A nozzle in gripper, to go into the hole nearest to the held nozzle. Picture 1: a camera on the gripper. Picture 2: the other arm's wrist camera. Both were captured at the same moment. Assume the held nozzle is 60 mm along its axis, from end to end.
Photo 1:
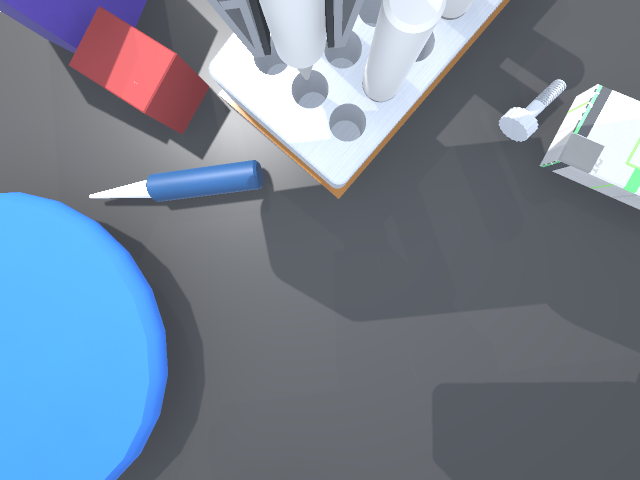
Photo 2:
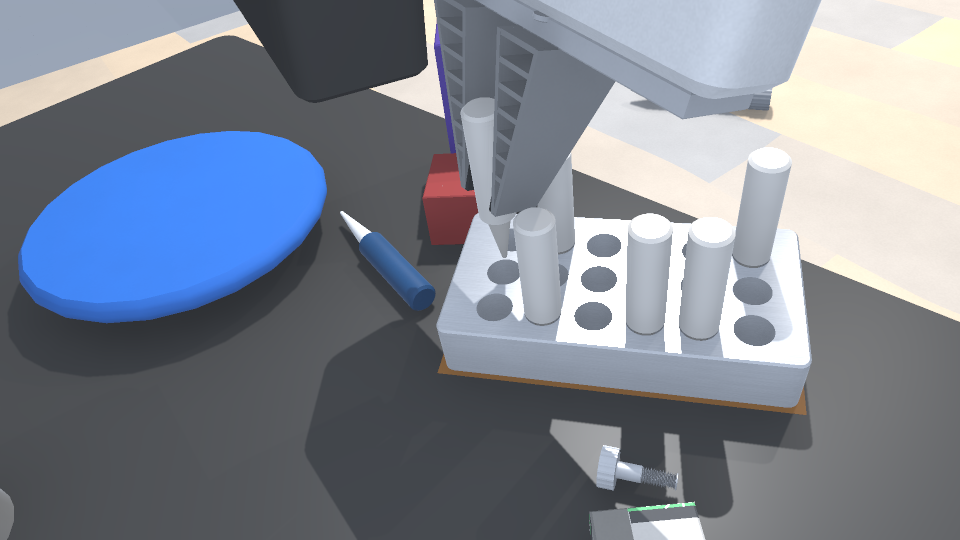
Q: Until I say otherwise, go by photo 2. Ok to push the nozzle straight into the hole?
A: Yes. It's lined up and straight, so guide it straight in.

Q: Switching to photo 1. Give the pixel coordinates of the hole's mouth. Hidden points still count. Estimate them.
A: (310, 89)

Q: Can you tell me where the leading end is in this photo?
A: (306, 77)

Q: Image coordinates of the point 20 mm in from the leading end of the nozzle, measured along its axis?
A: (300, 42)

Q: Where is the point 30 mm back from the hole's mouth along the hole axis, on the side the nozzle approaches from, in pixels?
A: (301, 39)

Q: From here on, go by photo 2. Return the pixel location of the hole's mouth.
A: (504, 271)

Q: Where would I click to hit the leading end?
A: (504, 256)

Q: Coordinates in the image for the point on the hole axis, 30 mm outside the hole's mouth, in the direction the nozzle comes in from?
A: (494, 207)

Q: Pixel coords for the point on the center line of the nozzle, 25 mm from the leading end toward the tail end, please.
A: (496, 201)

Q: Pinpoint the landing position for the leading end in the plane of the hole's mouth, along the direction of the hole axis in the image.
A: (506, 269)

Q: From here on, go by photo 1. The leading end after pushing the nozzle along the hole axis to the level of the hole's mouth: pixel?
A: (308, 85)
